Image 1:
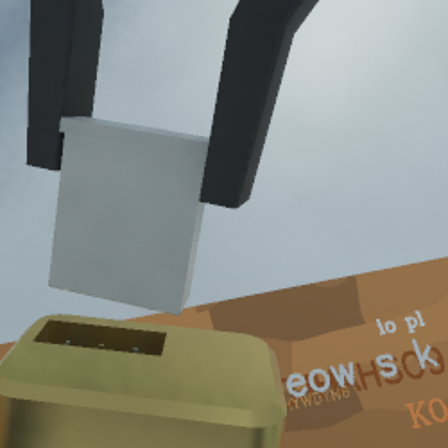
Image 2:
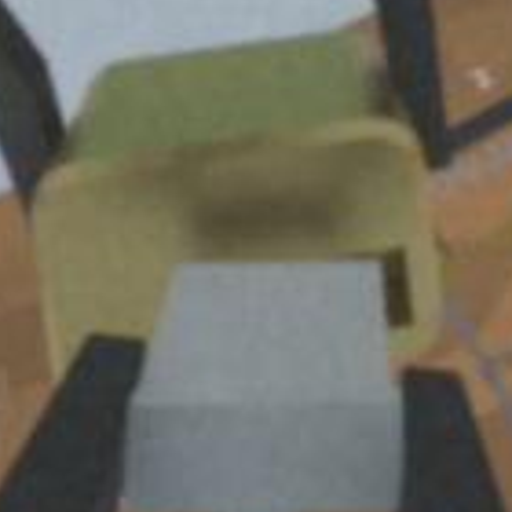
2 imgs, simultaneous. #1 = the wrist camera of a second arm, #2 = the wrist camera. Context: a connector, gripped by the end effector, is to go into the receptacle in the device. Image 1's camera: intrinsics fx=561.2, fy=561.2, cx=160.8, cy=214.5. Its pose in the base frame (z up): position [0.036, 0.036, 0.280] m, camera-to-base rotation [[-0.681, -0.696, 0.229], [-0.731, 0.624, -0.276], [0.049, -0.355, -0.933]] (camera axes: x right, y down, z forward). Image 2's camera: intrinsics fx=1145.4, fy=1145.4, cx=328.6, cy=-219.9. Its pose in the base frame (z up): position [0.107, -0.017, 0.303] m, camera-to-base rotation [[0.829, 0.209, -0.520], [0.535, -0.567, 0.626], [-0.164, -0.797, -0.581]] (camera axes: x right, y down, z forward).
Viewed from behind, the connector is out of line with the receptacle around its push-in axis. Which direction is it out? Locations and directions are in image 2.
Clockwise
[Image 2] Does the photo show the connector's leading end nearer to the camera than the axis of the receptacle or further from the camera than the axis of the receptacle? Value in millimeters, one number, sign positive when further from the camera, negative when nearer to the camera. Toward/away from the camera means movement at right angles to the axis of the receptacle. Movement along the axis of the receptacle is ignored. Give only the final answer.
-5.5
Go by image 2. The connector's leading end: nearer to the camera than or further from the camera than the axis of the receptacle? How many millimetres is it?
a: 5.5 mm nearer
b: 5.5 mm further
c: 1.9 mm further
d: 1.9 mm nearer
a
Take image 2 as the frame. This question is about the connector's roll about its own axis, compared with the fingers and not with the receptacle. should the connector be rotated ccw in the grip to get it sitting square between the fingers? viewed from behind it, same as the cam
no
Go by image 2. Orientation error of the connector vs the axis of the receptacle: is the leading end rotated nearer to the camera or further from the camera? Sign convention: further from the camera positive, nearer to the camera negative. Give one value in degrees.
0
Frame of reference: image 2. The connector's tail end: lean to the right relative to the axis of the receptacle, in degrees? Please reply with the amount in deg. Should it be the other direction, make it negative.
-4
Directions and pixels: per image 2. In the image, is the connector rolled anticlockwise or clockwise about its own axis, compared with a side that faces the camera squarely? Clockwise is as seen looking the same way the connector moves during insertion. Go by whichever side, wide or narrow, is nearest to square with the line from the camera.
anticlockwise
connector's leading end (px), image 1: (120, 292)
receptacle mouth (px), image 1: (102, 336)
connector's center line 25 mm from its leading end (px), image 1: (142, 136)
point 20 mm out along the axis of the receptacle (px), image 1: (107, 225)
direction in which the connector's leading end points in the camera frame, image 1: [-0.15, 0.96, 0.22]
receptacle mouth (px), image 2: (315, 301)
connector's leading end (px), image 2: (279, 301)
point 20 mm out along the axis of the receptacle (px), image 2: (327, 400)
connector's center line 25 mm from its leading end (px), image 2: (263, 450)
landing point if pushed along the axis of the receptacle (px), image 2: (276, 257)
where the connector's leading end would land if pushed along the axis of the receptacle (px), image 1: (116, 353)
